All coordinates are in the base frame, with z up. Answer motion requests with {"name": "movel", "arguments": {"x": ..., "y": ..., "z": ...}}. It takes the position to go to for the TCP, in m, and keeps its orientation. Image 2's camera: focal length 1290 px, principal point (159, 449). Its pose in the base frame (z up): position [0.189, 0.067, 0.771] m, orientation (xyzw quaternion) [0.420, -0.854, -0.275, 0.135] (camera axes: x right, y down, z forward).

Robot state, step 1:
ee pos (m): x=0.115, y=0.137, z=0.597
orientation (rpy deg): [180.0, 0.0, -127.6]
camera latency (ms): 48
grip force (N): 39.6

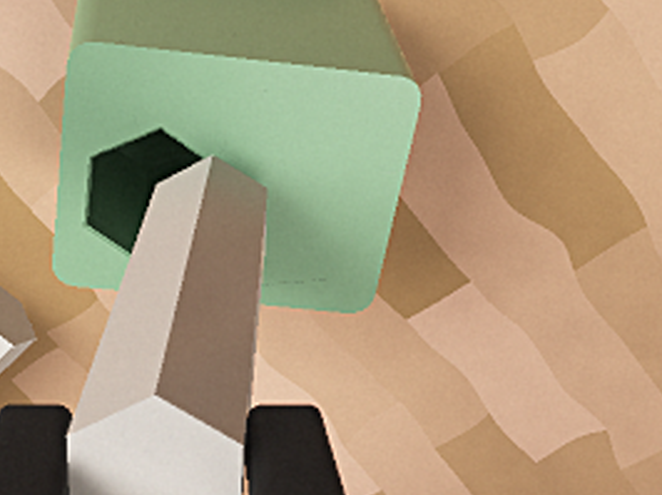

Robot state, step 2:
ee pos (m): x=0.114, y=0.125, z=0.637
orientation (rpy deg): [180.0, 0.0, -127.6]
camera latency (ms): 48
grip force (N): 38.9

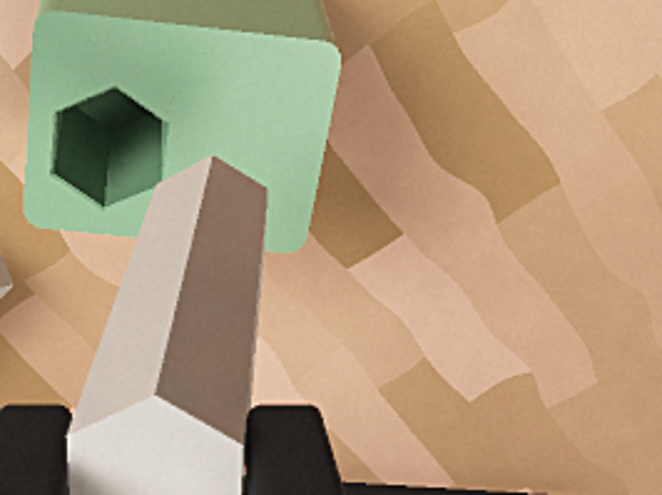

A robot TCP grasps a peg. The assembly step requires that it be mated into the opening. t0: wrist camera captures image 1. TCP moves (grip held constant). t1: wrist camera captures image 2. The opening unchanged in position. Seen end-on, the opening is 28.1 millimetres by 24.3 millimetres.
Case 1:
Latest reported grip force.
38.9 N

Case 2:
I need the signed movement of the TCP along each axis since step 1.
x=-0.001, y=-0.012, z=0.040
